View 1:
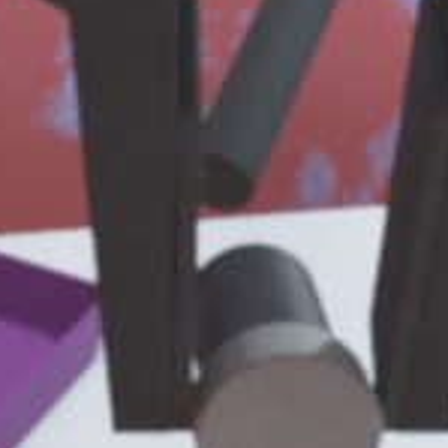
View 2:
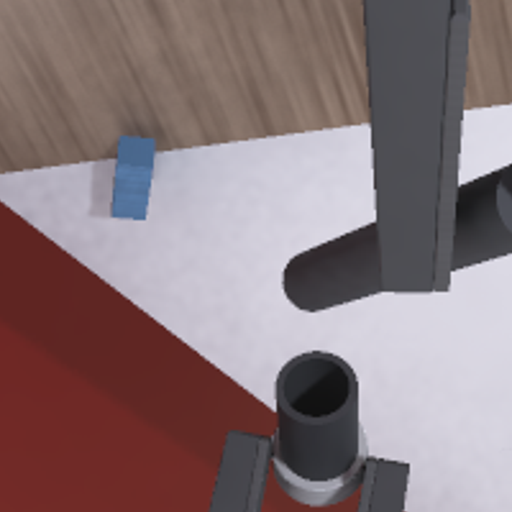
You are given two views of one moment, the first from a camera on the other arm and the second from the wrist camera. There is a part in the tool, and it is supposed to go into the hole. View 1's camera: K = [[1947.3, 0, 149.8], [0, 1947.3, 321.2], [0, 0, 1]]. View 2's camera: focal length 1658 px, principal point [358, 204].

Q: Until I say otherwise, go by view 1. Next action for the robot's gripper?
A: Tilt the part's back end 28° to the left and 15° further from the camera, pivoting on its tip. Then push it straight in.
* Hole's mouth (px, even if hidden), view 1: [251, 303]
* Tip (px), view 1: [216, 182]
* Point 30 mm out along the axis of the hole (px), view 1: [216, 181]
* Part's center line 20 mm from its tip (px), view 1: [269, 66]
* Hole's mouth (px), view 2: [316, 387]
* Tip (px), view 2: [311, 281]
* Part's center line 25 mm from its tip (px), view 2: [372, 259]
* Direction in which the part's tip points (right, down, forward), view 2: [-0.32, 0.15, 0.94]
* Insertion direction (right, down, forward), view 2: [0.00, 0.57, 0.82]
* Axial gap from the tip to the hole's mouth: 30 mm
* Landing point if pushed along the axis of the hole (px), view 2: [317, 387]
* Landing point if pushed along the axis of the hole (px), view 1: [251, 304]
